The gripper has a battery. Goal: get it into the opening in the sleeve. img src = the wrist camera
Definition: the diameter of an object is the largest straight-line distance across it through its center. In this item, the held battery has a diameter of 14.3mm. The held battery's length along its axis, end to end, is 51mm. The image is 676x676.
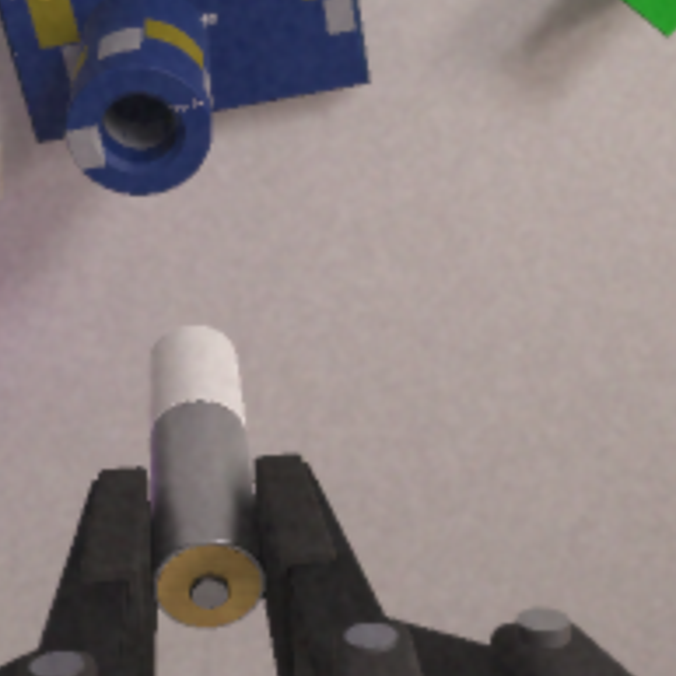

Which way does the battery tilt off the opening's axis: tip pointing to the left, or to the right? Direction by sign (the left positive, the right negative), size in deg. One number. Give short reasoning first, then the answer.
Tip at (192, 361)
50 mm back along its center line: (209, 587)
If it were straight, that would be at (194, 613)
The difference has a component of 13.5 px to the right
At about 8.02 px/mm, that's 13.5 / 8.02 = 1.7 mm
Its tail end leans asin(1.7 / 50) = 2° that way, so its tip points to the left
Answer: 2
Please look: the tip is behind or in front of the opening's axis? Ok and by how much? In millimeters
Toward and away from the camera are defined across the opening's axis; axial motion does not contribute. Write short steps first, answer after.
Tip at (192, 361), opening at (138, 133)
Gap along the axis ≈ 59.4 mm
Pushed straight in, it lands at (191, 179)
Its miss has a component of 44.5 px away from the viewer
Scale that way ≈ 4.3 px/mm
Offset = 44.5 / 4.3 = 10.3 mm
Answer: Behind, 10.3 mm
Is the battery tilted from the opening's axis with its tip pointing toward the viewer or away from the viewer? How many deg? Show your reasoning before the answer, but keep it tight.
Tip at (192, 361)
50 mm back along its center line: (209, 587)
If it were straight, that would be at (194, 613)
The difference has a component of 25.2 px toward the viewer
At about 5.66 px/mm, that's 25.2 / 5.66 = 4.5 mm
Its tail end leans asin(4.5 / 50) = 5° that way, so its tip points away from the viewer
Answer: Away, 5°
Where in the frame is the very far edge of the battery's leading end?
(191, 398)
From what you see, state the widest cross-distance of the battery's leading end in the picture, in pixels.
88 px
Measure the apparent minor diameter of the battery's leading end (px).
74 px
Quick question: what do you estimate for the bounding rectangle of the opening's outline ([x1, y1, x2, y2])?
[100, 98, 177, 167]
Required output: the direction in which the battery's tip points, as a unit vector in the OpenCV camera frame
[-0.07, -0.39, 0.92]
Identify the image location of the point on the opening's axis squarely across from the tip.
(125, 307)
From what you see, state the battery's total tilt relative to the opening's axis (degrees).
5°
